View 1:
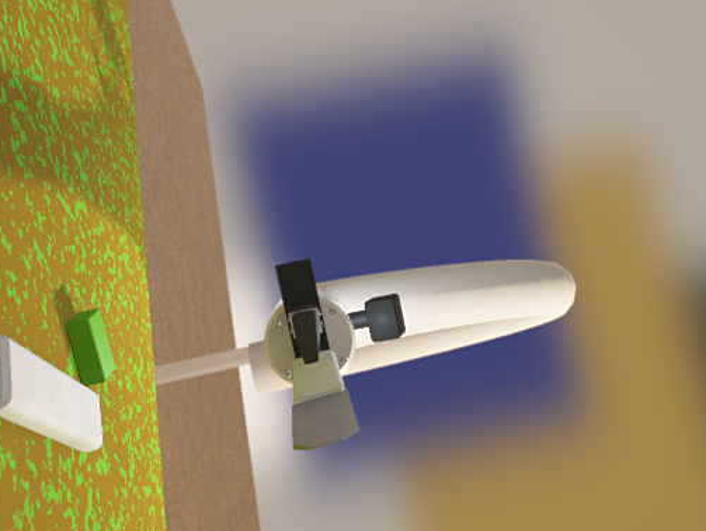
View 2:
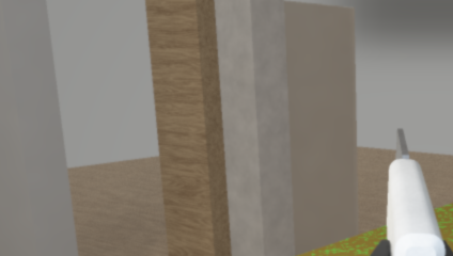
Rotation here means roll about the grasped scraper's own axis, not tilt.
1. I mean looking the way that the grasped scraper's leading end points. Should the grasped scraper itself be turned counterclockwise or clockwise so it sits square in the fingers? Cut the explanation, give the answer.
counterclockwise
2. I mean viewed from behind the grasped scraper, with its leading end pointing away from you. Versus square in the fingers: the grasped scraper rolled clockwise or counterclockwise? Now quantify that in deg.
clockwise, 3°
